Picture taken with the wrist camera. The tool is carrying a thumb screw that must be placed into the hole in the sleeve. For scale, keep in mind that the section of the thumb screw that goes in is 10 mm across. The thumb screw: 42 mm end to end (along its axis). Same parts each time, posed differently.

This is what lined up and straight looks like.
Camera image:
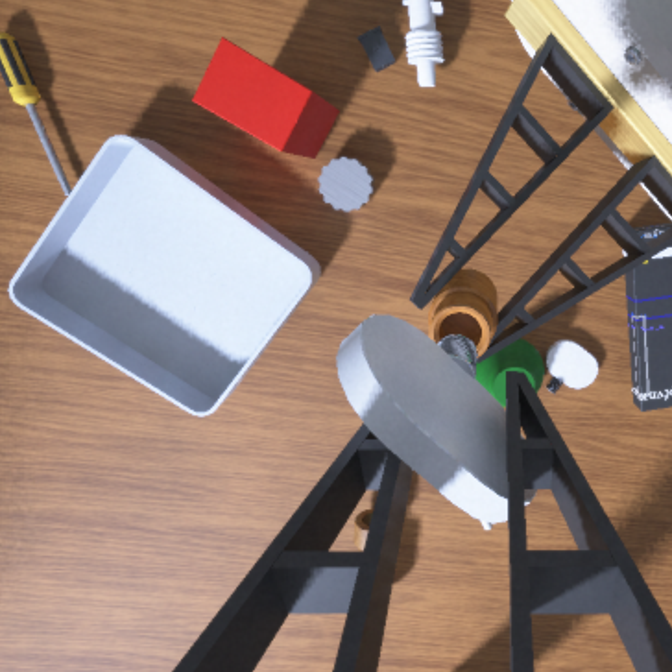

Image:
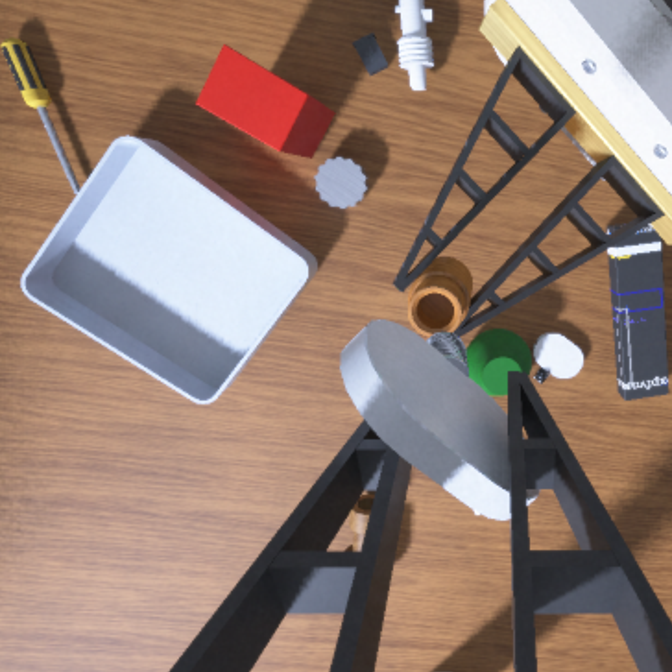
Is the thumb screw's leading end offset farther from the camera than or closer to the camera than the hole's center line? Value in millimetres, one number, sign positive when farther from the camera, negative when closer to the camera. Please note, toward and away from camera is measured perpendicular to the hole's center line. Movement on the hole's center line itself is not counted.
-3.0

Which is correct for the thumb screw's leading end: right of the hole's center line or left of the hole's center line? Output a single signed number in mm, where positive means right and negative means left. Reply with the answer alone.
5.0
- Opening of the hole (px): (434, 312)
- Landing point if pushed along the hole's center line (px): (454, 308)
